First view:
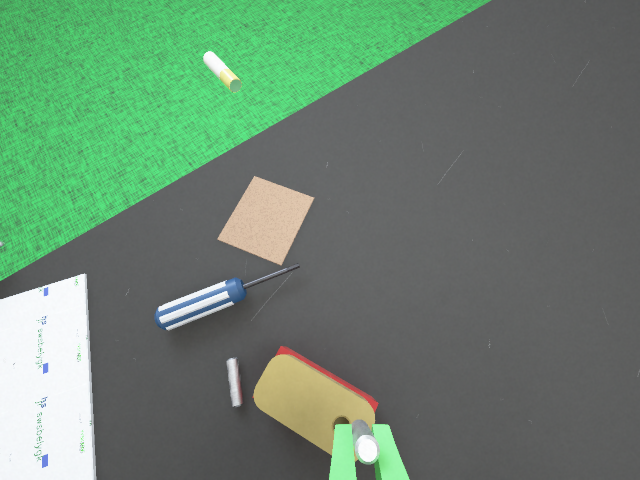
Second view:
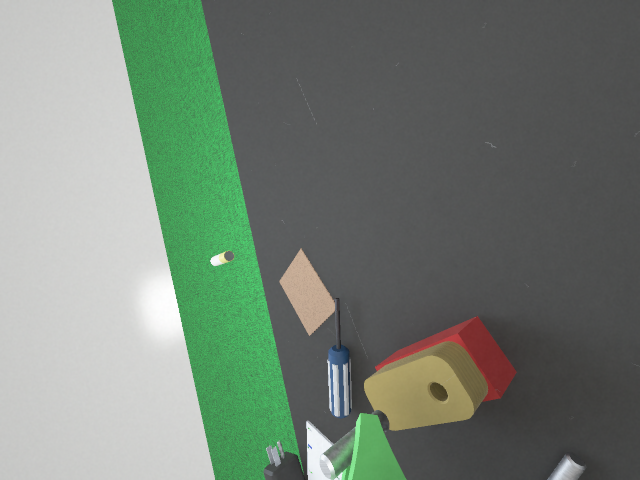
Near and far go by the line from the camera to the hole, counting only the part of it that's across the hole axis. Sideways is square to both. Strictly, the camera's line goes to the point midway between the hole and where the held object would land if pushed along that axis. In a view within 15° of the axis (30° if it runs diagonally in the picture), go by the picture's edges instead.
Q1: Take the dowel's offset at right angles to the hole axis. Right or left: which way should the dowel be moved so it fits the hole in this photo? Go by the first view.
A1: left

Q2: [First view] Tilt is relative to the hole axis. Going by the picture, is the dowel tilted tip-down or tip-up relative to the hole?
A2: tip-down

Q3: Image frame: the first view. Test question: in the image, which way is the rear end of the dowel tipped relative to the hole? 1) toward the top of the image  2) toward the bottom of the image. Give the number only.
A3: 1

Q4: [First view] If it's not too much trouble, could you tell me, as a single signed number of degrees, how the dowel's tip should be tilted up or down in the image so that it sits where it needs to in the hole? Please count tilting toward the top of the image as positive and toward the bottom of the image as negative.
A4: +2°

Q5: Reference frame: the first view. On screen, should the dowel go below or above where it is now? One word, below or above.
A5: below

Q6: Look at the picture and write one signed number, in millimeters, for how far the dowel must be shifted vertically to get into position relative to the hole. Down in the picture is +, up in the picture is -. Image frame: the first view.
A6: +6.9 mm
